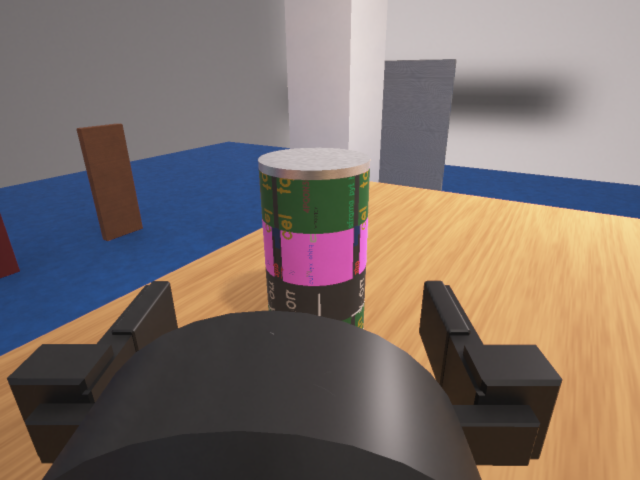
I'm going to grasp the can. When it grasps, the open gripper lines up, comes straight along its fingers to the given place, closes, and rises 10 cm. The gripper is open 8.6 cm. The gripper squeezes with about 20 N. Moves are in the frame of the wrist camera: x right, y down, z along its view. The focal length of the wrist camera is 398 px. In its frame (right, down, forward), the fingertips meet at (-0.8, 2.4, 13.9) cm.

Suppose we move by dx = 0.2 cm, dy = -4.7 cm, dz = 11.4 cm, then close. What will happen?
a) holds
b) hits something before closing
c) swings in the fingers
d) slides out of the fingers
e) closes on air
a
